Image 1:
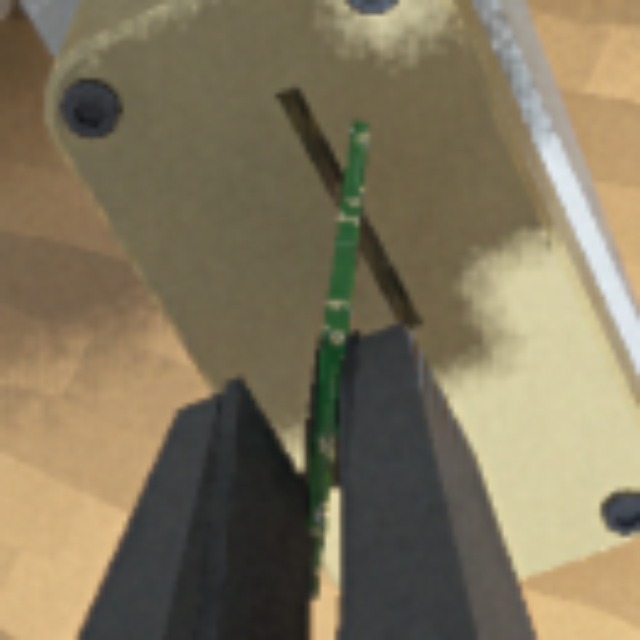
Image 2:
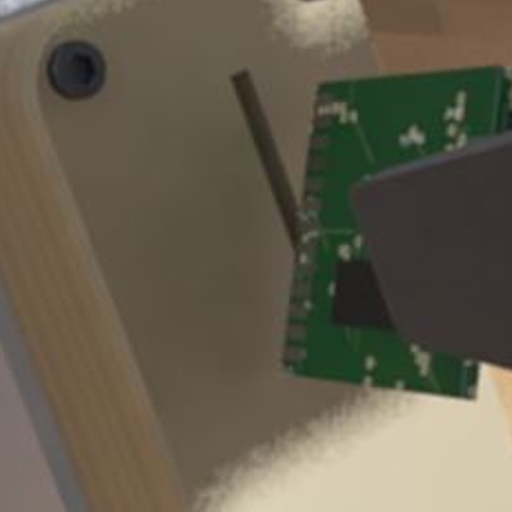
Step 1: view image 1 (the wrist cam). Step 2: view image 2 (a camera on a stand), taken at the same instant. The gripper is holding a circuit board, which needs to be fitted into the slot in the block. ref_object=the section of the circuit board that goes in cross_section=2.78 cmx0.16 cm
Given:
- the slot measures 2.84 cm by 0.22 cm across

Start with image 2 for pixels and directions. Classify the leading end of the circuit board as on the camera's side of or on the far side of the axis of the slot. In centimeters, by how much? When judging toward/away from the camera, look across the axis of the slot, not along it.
camera's side, 0.1 cm
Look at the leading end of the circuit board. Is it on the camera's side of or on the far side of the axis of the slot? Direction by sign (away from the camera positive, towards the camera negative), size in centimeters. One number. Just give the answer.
-0.1
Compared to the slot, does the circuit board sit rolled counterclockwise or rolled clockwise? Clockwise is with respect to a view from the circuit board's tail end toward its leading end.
clockwise
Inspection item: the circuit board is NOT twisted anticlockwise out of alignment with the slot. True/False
True
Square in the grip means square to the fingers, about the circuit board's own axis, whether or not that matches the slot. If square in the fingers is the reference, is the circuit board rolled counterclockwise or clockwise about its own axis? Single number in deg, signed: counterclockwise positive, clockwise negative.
-29.8
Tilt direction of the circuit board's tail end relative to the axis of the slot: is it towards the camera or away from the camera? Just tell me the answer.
towards
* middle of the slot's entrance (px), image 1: (353, 214)
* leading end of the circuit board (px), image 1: (348, 250)
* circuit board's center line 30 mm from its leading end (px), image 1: (321, 465)
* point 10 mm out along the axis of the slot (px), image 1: (353, 269)
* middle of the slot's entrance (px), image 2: (289, 210)
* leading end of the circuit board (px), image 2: (304, 228)
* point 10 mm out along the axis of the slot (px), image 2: (348, 204)
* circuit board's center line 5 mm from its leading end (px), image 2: (330, 229)
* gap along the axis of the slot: 0.3 cm
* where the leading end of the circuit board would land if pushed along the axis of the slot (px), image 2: (285, 230)
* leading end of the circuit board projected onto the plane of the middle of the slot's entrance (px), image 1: (348, 232)
